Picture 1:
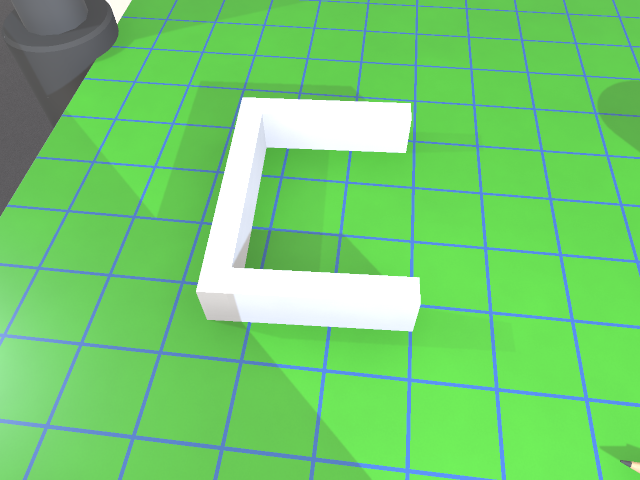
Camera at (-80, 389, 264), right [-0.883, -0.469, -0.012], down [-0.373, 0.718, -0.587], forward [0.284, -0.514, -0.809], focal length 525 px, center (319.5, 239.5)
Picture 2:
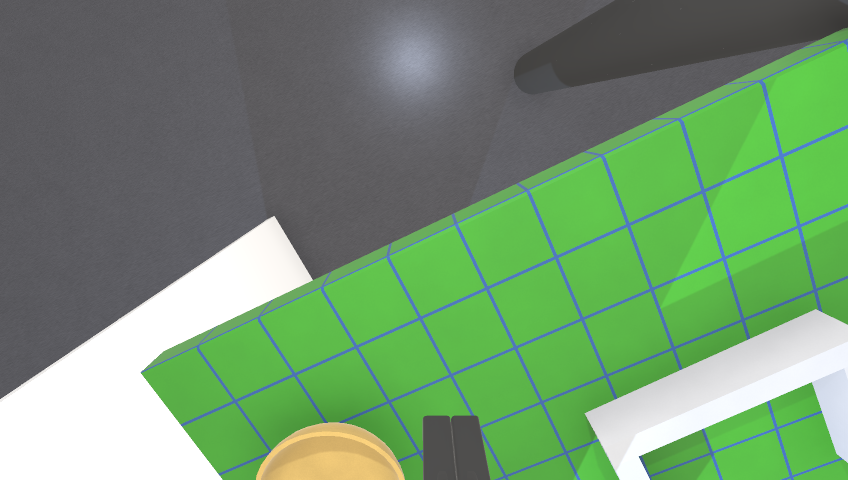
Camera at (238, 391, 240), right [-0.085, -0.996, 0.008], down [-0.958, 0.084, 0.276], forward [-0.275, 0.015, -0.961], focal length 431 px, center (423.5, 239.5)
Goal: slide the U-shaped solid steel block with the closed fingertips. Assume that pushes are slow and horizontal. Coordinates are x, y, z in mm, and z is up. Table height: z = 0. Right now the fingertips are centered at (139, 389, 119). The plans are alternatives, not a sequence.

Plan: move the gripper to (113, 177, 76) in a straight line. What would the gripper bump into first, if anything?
Nothing

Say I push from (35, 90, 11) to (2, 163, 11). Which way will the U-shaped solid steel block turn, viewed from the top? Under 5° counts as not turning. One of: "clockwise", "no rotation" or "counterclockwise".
clockwise

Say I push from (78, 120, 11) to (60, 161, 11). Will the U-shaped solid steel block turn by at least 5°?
No

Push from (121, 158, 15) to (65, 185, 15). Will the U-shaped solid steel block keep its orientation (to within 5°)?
No

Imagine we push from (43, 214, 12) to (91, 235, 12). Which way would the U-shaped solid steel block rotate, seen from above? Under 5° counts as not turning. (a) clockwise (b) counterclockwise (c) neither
c

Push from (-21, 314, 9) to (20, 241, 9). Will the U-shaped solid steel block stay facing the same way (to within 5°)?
Yes

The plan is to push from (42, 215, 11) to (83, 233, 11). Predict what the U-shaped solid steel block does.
It slides along with almost no turn.

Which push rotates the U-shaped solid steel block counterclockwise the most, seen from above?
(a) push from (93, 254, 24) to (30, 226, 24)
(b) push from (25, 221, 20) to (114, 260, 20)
(a)
